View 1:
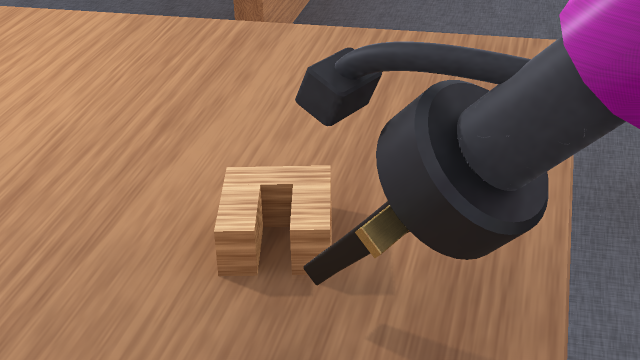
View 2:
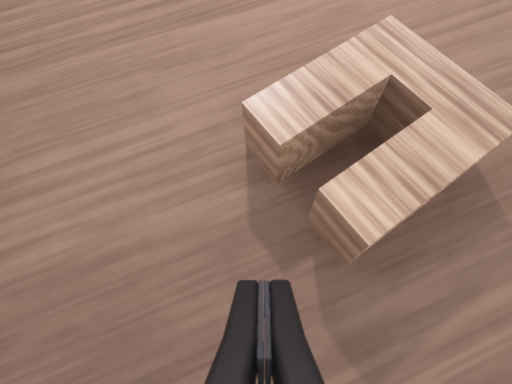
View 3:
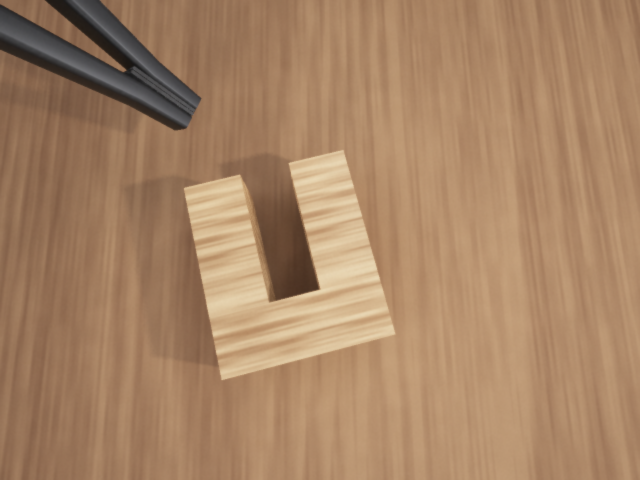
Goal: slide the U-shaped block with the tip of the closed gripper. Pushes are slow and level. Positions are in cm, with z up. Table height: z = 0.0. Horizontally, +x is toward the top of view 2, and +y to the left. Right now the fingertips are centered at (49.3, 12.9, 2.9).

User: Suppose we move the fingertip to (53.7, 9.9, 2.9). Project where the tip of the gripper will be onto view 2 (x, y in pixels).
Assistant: (346, 174)

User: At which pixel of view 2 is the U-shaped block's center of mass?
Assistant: (374, 131)

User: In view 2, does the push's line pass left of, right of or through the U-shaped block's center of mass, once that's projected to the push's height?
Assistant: Through it

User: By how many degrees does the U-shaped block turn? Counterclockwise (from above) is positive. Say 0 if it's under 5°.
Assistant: 0

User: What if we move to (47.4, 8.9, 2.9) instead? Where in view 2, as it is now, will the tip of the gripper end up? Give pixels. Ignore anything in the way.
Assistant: (405, 367)

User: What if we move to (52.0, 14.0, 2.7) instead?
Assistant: (233, 221)

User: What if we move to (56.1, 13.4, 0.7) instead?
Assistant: (251, 150)

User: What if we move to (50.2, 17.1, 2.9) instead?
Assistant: (135, 270)

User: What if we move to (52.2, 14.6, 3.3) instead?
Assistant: (214, 207)

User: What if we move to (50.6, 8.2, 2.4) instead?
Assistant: (402, 261)

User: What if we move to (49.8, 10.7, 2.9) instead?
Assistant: (333, 283)
